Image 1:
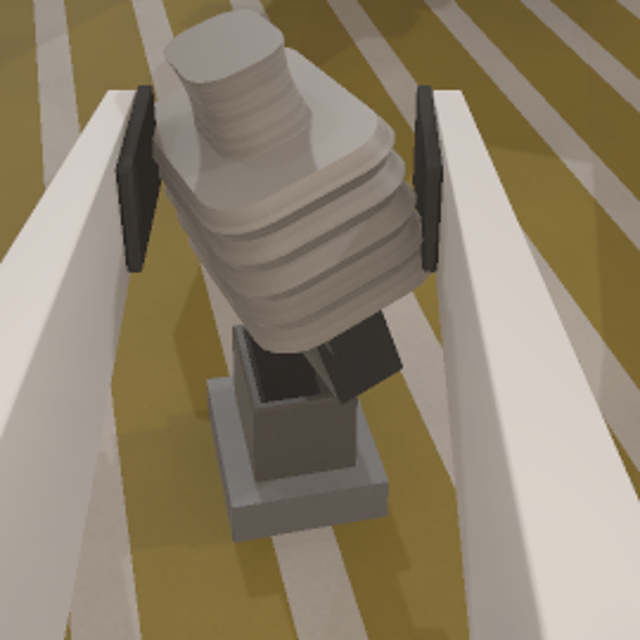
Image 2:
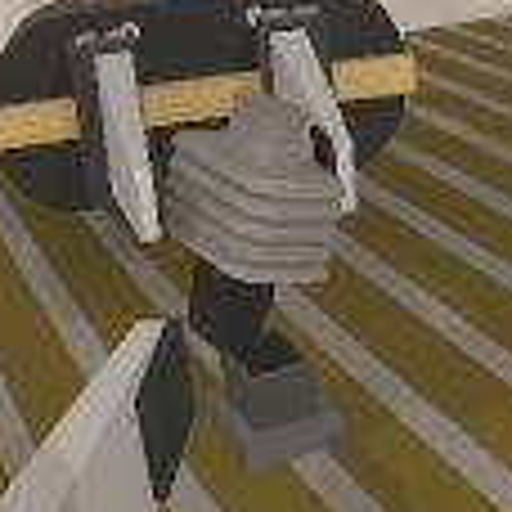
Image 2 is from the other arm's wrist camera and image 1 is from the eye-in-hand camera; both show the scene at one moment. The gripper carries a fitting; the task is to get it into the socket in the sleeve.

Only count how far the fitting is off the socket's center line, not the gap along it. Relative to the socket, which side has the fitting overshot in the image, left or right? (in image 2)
Left
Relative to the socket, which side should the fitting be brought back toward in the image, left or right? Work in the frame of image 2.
Right
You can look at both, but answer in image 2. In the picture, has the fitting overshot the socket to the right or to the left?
It has overshot to the left.
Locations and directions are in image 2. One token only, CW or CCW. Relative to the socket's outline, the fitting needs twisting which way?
CW
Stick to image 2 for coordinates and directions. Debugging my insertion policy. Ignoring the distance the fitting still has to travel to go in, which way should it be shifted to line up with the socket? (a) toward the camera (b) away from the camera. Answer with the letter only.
a
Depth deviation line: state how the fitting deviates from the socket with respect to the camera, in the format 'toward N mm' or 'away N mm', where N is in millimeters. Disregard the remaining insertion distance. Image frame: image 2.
away 3.2 mm
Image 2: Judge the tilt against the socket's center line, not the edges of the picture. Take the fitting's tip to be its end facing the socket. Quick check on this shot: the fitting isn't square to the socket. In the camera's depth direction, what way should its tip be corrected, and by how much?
Away from the camera, 4°
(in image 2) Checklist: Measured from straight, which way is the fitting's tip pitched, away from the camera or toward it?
The tip is pitched 4° toward the camera.
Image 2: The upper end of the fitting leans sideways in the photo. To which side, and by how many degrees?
Right, 18°
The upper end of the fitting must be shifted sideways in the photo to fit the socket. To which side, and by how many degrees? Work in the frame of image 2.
Left, 18°
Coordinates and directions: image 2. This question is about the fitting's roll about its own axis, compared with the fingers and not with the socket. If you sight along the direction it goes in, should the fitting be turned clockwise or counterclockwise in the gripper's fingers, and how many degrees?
Clockwise, 25 degrees
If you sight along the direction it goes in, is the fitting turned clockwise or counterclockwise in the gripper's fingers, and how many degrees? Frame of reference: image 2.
Counterclockwise, 25 degrees
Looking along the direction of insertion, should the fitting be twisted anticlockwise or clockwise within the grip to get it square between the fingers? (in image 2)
clockwise
